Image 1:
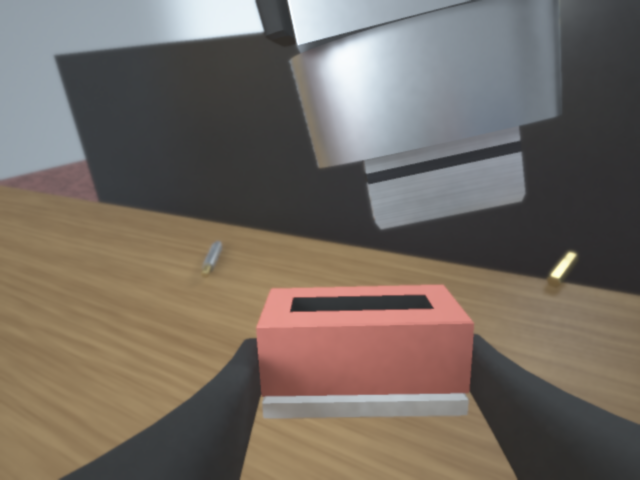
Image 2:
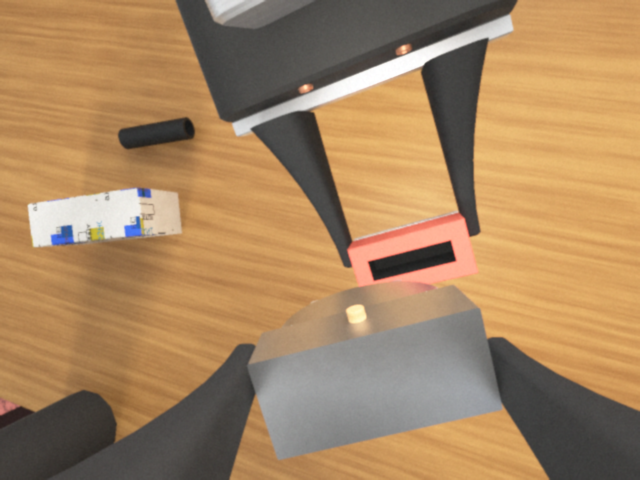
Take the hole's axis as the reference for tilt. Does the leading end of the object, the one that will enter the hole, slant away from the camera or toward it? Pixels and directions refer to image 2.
away
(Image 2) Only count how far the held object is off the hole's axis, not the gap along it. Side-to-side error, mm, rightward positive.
-16 mm
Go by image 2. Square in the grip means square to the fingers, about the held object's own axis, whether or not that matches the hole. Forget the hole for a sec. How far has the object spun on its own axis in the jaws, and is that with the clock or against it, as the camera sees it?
13 degrees against the clock
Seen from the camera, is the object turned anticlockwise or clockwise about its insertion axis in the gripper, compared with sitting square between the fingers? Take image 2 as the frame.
Anticlockwise
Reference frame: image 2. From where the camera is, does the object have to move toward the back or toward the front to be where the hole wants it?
front
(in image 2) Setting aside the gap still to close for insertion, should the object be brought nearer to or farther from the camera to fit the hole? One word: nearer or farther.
nearer
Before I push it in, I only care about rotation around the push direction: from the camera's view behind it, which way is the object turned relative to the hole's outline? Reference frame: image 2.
Clockwise
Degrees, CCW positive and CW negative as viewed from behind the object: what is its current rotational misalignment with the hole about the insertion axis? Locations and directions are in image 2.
-2°
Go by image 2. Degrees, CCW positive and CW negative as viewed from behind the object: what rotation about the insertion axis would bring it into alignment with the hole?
2°
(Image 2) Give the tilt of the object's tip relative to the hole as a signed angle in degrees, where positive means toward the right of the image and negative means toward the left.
-10°
